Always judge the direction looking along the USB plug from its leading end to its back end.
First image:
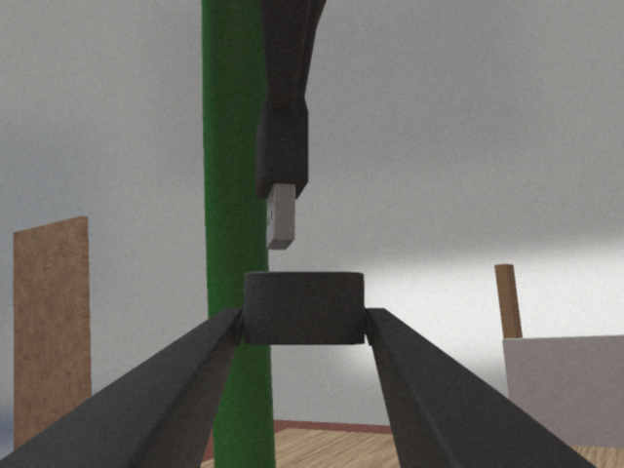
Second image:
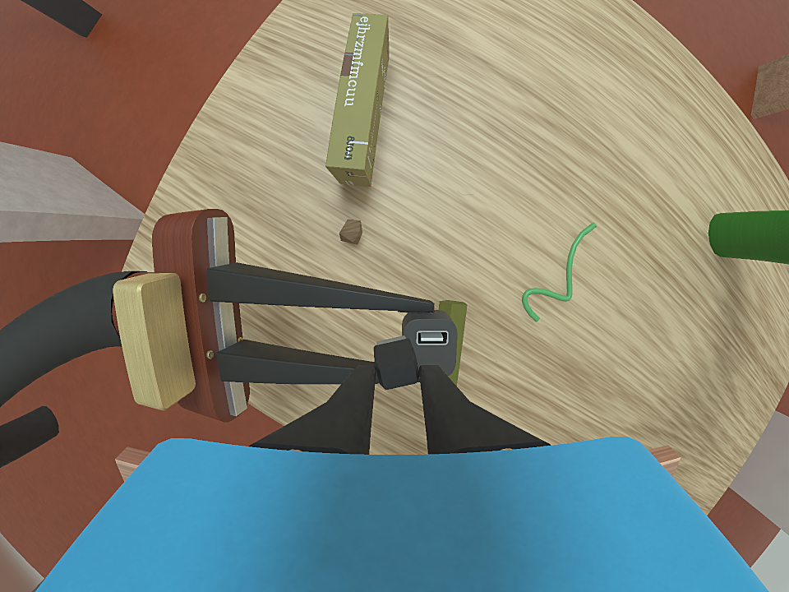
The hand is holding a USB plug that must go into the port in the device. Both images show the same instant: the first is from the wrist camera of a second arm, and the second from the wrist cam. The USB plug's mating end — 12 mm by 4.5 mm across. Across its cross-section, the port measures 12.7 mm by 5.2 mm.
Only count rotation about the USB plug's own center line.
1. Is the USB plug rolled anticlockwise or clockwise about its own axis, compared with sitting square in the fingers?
Clockwise
